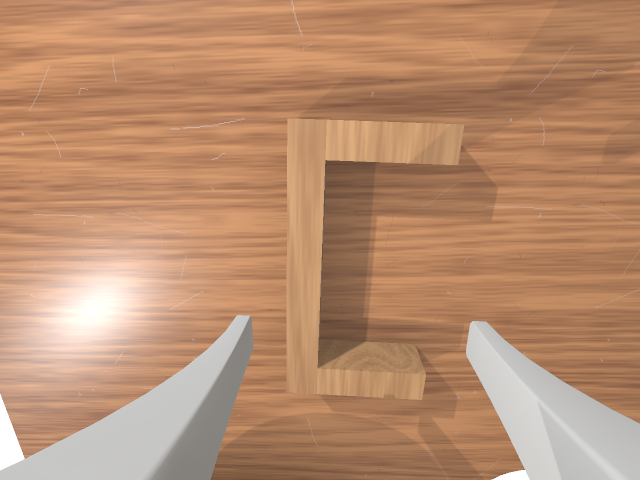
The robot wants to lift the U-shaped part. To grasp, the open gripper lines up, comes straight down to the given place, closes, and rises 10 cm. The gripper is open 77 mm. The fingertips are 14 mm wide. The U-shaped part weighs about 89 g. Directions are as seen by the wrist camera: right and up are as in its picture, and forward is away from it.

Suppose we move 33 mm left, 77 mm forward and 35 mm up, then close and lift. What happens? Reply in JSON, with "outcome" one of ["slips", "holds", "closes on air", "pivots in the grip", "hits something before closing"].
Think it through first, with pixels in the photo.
Open fingertips: (222, 237) and (354, 239)
Their height above the table: 6 mm
Way in: clear.
The fingers overlap it by 23 mm from their tips.
Width at the pads: 18 mm
Once gripped, the pads press on it head-on.
Weight: about 89 g
Center of mass: (337, 264), 21 mm horizontally from the middle of where it's gripped
The pads can hold that.
Answer: {"outcome": "holds"}

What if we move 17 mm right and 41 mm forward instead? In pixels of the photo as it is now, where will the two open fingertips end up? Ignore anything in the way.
(304, 309) and (467, 312)

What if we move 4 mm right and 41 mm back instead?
(236, 375) and (559, 386)
